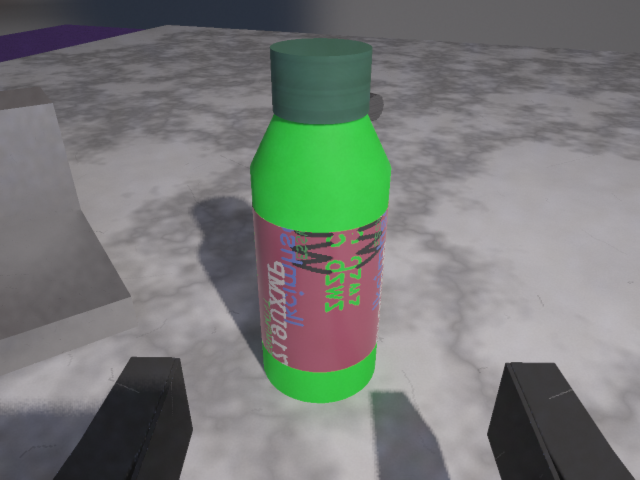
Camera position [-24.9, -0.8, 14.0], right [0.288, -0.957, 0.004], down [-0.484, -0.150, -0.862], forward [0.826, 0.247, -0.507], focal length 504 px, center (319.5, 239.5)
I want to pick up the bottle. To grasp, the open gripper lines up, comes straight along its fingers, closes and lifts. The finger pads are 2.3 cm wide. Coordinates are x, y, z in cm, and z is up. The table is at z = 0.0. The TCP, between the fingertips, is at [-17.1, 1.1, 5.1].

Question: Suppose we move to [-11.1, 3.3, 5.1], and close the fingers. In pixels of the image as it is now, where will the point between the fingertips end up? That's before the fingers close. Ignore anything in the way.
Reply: [321, 250]

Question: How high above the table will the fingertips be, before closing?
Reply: 5.1 cm

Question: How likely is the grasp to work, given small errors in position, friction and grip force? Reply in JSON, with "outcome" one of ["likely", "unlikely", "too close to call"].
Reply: {"outcome": "likely"}

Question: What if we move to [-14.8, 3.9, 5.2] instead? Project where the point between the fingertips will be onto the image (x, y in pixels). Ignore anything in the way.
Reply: [260, 309]

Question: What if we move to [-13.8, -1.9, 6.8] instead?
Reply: [490, 278]

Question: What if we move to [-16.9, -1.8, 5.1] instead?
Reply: [468, 421]

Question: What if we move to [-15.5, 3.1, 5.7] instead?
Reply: [278, 316]
